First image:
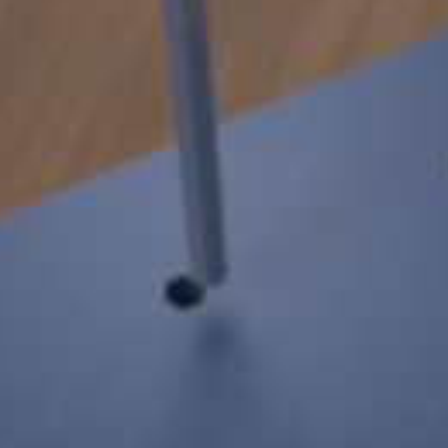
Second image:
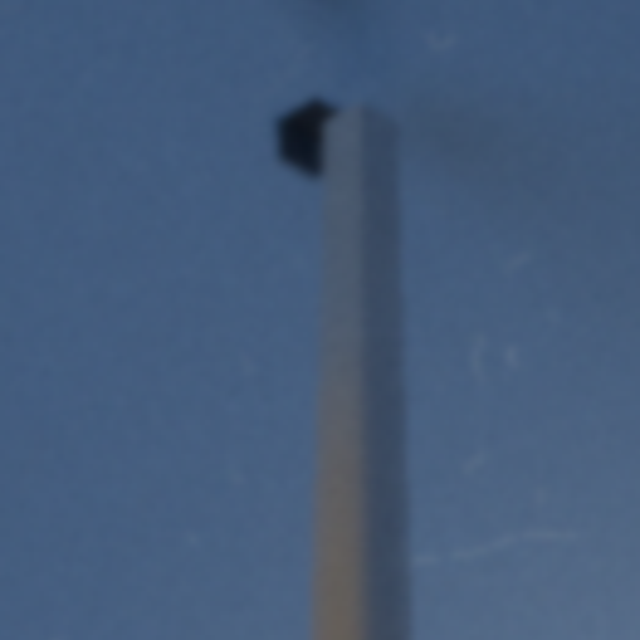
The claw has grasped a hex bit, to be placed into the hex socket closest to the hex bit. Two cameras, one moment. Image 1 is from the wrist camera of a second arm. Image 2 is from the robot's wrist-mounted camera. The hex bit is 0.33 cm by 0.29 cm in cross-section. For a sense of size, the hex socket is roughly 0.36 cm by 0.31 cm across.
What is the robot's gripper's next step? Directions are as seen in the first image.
Move the hex bit 2.3 mm left and 1.1 mm away from the camera. Then slide it straight in.
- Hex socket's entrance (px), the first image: (184, 291)
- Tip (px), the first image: (209, 274)
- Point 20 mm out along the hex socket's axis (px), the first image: (168, 149)
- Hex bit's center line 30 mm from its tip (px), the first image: (187, 32)
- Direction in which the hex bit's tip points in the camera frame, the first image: [0.00, 0.47, 0.88]
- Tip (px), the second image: (361, 138)
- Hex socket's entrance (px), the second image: (316, 139)
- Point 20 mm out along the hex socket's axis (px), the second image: (309, 355)
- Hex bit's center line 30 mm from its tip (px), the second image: (361, 504)
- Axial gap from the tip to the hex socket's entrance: 4.0 mm
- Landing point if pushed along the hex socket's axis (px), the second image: (361, 101)
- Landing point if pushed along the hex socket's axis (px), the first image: (212, 299)
